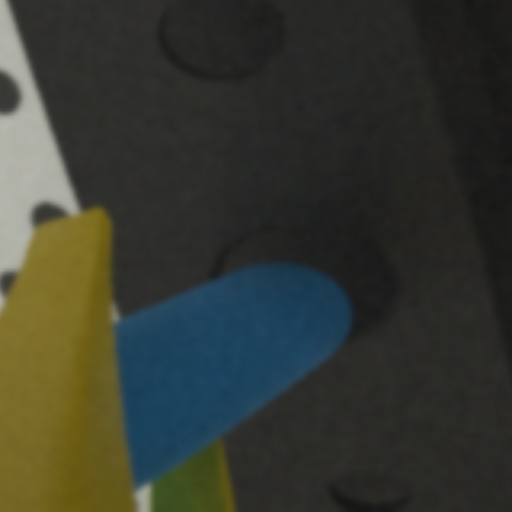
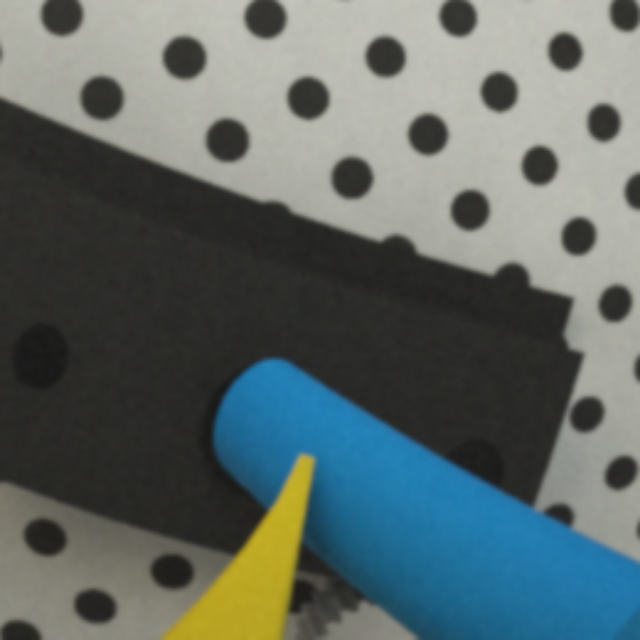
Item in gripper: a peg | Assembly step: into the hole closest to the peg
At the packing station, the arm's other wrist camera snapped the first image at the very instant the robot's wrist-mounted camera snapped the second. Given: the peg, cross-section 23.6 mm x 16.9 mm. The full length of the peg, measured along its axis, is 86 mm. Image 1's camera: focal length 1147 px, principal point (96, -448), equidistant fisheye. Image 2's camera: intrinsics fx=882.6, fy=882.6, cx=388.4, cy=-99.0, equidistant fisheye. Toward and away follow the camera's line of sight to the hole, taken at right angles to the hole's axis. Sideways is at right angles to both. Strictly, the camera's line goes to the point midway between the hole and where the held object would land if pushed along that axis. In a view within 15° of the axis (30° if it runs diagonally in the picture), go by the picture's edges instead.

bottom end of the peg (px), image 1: (271, 319)
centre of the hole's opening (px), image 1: (303, 288)
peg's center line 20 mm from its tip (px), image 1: (213, 352)
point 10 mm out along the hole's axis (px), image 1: (281, 326)
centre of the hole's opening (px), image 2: (261, 433)
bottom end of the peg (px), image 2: (260, 418)
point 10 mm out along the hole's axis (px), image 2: (268, 449)
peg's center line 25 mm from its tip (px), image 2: (333, 476)
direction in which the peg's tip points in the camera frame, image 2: [-0.56, 0.12, 0.82]
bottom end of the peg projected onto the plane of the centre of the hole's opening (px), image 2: (257, 411)
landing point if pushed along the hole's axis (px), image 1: (281, 301)
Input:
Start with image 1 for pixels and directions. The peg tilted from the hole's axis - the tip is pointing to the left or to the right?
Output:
right
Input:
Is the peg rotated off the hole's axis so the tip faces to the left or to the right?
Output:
right
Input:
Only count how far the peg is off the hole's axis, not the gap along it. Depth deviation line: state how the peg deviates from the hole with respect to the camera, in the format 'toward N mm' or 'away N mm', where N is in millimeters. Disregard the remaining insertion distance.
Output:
away 4 mm
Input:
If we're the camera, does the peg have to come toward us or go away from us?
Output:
toward us
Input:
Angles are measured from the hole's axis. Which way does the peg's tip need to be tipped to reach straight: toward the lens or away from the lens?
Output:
Toward the lens, by 18°.
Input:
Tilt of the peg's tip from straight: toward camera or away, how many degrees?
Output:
Away, 18°
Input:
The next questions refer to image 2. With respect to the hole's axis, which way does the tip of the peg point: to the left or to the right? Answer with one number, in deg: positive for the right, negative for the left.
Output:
-15
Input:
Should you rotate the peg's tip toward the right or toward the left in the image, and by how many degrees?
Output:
Toward the right, 15°
